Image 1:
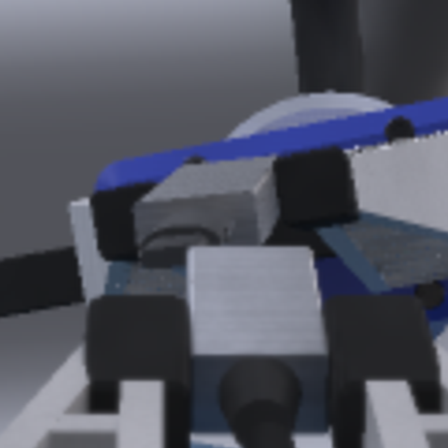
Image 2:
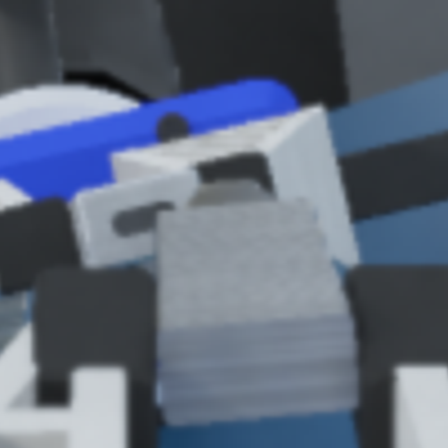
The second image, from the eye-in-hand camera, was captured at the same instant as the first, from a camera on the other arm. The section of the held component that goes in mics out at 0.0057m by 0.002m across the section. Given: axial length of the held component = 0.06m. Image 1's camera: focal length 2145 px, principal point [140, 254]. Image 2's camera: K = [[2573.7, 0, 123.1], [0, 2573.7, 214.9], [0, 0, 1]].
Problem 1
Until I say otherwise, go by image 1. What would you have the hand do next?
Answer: Swing the held component's tail end 6 degrees left and 12 degrees closer to the camera, pivoting on its tip. Twist it 7 degrees counterclockwise, as seen from its tail end. Move the held component 7 mm right and 1 mm farther from the camera. Then guide it straight in.
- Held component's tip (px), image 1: [170, 257]
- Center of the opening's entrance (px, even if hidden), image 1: [249, 283]
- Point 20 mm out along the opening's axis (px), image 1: [241, 209]
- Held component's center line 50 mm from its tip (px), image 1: [224, 195]
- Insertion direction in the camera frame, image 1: [-0.01, 0.34, -0.94]
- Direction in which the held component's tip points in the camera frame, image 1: [-0.14, 0.14, -0.98]
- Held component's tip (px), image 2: [227, 192]
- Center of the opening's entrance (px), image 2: [144, 218]
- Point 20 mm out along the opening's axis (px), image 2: [163, 209]
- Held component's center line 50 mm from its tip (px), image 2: [251, 332]
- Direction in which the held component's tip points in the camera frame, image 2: [0.01, -0.19, 0.98]
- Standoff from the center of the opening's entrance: 5 mm
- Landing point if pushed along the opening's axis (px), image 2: [220, 195]
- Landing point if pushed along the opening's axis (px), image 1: [170, 278]
